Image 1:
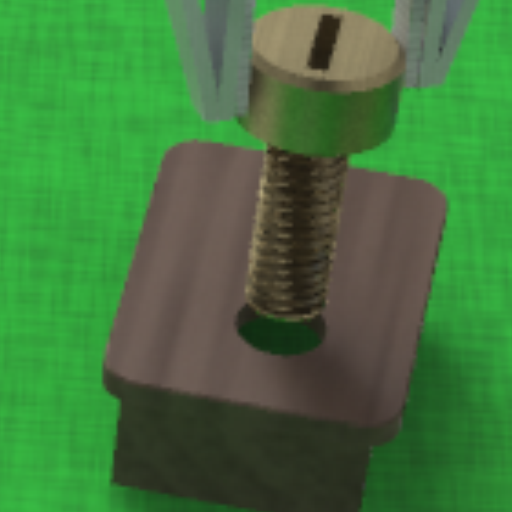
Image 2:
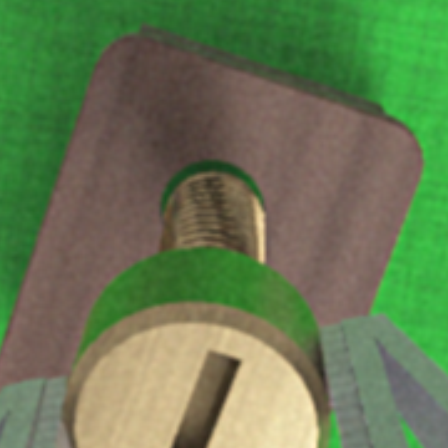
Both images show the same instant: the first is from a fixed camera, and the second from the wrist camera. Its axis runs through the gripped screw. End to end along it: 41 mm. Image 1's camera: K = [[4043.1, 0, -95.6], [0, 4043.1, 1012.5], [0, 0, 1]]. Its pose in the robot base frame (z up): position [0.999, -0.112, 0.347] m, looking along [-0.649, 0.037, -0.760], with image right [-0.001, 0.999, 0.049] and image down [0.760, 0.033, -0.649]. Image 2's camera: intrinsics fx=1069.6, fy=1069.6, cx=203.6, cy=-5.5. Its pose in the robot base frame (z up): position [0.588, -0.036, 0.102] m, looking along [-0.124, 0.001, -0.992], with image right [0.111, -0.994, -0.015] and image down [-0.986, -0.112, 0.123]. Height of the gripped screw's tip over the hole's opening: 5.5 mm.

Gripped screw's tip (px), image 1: (284, 301)
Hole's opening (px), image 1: (280, 325)
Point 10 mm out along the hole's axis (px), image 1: (289, 270)
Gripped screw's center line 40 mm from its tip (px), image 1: (323, 50)
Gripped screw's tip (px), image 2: (214, 215)
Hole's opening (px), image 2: (211, 210)
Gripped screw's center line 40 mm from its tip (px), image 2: (196, 422)
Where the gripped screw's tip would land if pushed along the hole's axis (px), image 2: (214, 201)
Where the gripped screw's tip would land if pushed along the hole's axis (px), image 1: (280, 331)
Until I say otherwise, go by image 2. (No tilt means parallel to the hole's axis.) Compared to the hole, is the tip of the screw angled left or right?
Right.
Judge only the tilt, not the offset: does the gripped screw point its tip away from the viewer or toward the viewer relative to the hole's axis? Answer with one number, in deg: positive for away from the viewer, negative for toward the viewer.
-6.9
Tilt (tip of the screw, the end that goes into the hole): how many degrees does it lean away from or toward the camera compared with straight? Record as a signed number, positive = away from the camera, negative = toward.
-6.9°
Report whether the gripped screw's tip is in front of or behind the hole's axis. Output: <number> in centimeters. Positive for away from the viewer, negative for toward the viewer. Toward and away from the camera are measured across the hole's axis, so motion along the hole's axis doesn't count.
-0.12
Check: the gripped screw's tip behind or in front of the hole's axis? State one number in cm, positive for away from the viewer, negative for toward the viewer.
-0.12
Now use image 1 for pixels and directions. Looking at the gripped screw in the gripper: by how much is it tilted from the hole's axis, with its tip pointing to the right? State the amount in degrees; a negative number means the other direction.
0.0
